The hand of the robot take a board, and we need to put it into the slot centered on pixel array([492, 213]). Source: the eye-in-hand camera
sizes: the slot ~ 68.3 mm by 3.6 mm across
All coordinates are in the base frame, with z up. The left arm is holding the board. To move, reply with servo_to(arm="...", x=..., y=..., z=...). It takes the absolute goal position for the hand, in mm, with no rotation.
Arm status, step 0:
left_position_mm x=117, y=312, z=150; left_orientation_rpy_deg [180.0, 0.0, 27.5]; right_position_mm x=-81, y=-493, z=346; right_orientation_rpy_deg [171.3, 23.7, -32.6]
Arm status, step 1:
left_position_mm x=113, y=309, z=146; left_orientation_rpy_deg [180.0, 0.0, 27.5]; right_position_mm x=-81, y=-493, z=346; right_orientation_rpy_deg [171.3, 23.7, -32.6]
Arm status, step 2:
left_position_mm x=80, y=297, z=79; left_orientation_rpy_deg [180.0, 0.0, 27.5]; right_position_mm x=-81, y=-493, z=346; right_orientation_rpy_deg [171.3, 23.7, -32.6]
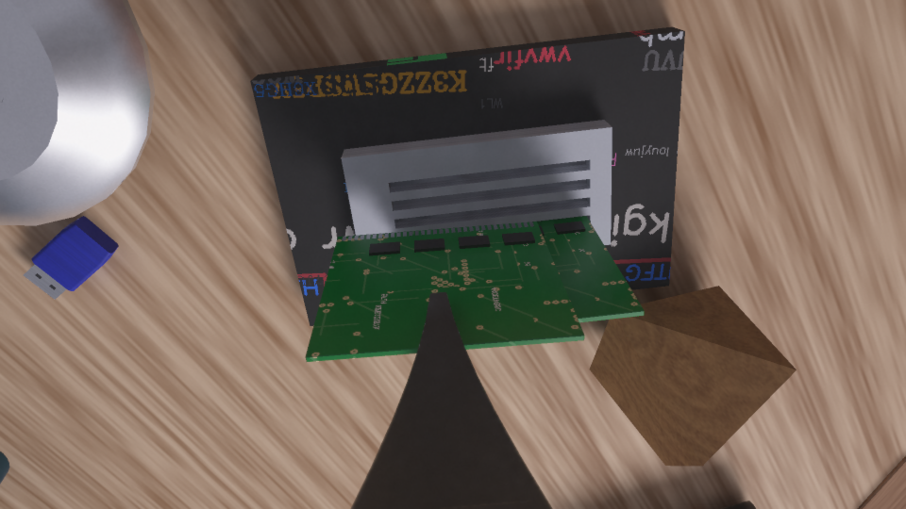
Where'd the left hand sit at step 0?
x=117, y=312, z=150
